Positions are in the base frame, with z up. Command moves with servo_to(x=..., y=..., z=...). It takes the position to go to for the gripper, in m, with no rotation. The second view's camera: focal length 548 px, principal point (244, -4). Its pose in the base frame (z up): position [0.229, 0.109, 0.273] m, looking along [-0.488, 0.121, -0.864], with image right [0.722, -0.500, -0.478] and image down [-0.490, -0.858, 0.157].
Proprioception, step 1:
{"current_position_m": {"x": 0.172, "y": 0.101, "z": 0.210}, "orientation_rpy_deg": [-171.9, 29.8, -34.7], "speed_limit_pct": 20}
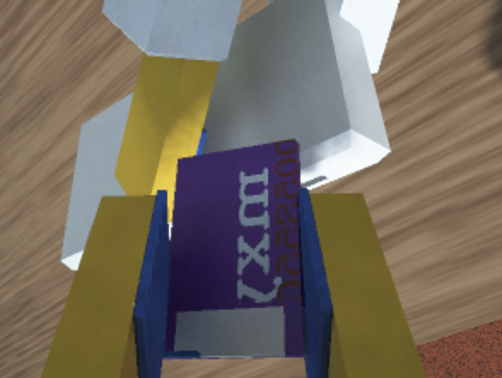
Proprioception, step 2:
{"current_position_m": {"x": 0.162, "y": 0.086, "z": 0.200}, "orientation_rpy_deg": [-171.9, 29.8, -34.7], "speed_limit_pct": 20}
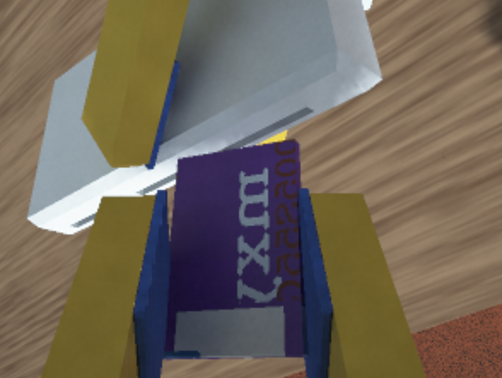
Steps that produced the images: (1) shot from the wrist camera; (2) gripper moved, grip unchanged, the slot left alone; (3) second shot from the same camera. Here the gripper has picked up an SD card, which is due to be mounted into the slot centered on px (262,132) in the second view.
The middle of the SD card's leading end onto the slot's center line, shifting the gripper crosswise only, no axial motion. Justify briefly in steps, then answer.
Now at {"x": 0.162, "y": 0.086, "z": 0.200}
Move by {"x": 0.000, "y": -0.005, "z": -0.006}
x: 0.162 + 0.000 = 0.162
y: 0.086 - 0.005 = 0.081
z: 0.200 - 0.006 = 0.194
=> servo_to(x=0.162, y=0.081, z=0.194)
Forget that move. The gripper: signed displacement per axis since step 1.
{"x": -0.010, "y": -0.015, "z": -0.010}
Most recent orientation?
[-171.9, 29.8, -34.7]
